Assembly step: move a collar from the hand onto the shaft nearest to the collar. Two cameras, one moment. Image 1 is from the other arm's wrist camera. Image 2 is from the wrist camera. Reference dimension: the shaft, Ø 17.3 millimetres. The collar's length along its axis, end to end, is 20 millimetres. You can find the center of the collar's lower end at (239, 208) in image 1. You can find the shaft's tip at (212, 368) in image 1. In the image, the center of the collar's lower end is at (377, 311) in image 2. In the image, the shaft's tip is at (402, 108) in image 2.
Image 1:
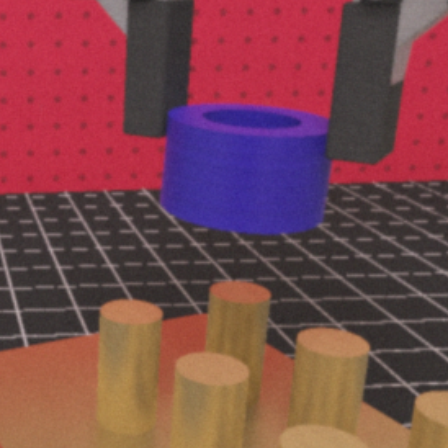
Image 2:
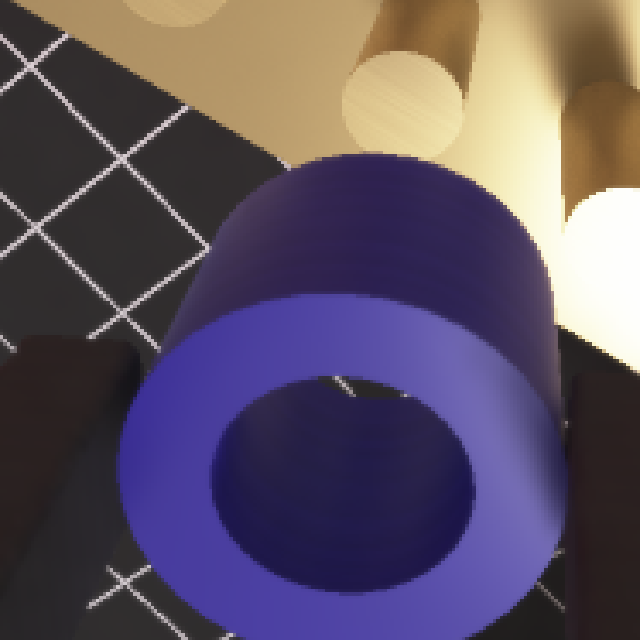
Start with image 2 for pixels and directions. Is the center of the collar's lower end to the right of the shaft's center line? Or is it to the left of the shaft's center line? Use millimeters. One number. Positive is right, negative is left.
3.5

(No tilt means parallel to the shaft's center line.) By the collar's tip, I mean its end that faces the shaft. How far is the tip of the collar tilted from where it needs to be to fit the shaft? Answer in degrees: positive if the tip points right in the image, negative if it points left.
-2°

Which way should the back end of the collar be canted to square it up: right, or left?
It should be canted left.

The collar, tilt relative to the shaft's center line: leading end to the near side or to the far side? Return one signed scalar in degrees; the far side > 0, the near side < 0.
1

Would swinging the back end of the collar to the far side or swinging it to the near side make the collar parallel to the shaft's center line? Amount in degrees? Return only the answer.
Far side, 1 deg

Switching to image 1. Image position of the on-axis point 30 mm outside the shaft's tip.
(221, 252)

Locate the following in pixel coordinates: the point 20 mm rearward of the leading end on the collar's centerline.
(250, 120)

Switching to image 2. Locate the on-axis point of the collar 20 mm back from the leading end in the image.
(343, 483)

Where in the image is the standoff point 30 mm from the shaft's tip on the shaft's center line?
(363, 236)

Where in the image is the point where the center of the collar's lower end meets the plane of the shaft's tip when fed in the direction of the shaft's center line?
(427, 113)

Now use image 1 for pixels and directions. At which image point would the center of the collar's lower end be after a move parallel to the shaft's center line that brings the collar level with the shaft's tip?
(224, 373)
